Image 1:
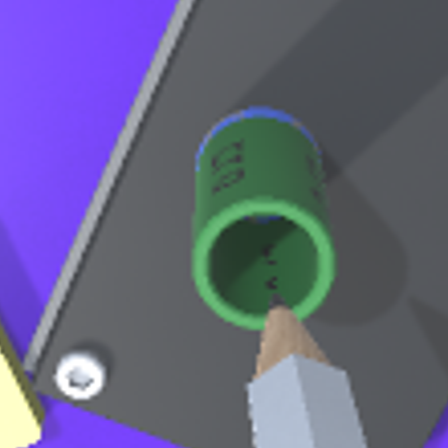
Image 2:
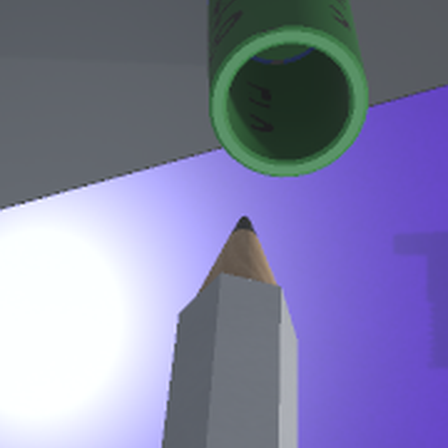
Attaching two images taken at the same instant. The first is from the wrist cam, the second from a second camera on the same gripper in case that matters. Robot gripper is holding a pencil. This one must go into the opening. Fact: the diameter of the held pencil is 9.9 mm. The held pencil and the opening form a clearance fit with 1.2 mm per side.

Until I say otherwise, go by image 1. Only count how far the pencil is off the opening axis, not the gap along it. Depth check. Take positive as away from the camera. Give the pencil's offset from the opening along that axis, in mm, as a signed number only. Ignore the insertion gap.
-5.6

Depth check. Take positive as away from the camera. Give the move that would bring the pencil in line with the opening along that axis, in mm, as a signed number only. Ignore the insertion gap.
+5.6
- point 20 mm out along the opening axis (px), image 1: (268, 341)
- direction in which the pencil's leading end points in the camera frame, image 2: [0.14, -0.49, 0.86]
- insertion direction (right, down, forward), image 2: [0.10, -0.53, 0.84]
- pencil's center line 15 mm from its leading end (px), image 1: (290, 361)

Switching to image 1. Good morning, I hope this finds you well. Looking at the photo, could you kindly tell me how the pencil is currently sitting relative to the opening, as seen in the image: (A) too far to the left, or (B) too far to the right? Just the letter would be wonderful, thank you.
B
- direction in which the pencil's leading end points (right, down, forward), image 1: [-0.05, -0.55, 0.84]
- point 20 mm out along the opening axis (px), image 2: (296, 181)
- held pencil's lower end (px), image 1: (275, 297)

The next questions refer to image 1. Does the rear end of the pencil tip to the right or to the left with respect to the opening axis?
right

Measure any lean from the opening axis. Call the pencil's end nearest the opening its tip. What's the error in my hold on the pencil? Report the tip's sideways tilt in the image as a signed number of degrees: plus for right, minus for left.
-3°
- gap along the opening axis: 21.8 mm
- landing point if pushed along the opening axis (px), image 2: (240, 134)
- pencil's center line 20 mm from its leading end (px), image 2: (239, 308)
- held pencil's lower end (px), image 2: (244, 220)
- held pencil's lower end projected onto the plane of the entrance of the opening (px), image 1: (270, 219)
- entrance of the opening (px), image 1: (264, 266)
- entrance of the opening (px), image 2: (288, 104)

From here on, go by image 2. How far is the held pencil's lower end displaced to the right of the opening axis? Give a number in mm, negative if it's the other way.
-5.0
